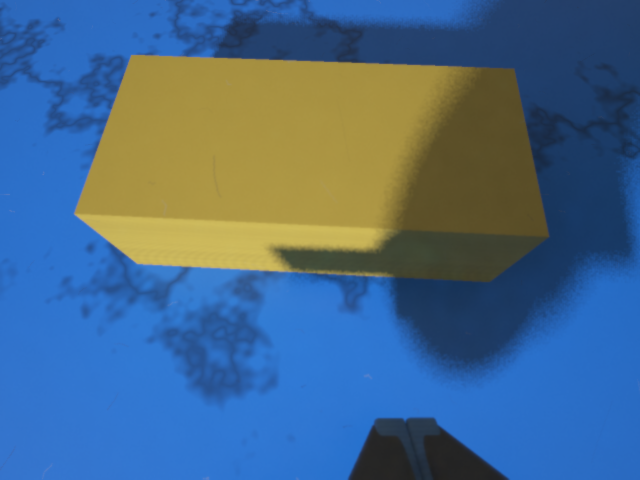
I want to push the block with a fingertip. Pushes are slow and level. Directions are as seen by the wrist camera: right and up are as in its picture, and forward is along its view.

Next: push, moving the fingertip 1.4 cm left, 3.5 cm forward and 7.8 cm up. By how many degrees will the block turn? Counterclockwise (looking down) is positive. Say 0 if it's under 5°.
14

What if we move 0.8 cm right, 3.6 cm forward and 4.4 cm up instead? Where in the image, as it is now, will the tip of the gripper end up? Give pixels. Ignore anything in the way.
(404, 251)
